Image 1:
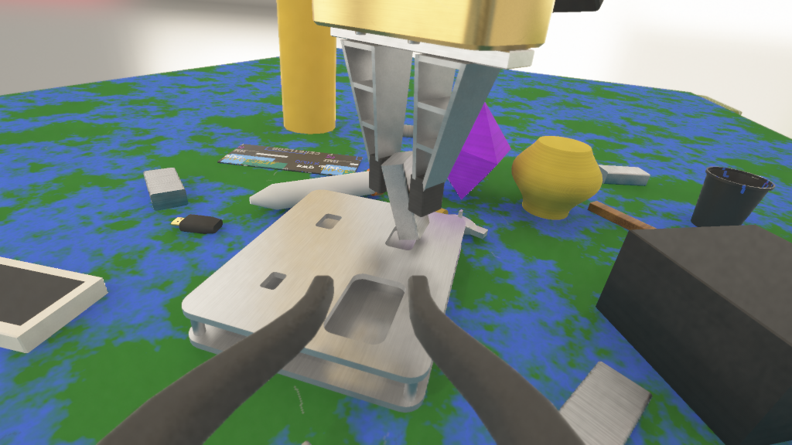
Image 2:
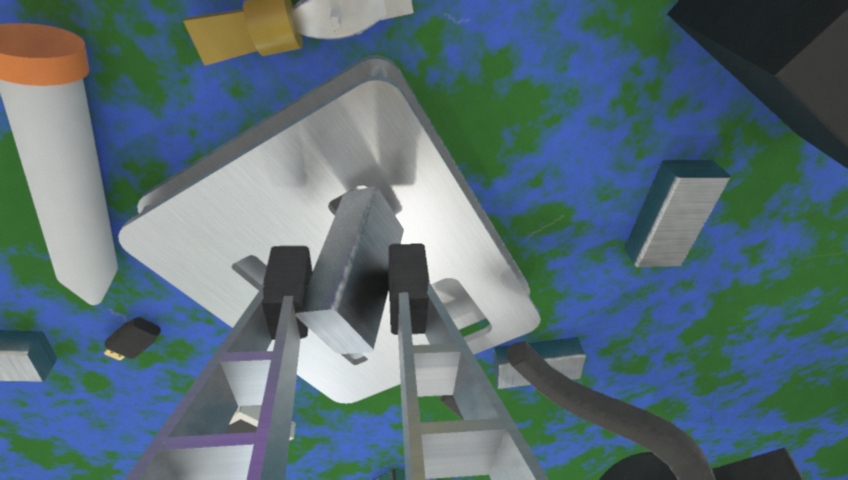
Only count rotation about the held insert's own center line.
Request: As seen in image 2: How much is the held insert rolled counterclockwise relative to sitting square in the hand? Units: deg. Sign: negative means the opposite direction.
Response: 28
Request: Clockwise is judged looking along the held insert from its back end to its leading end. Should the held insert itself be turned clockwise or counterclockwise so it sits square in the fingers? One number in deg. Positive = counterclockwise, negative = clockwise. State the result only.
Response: -28
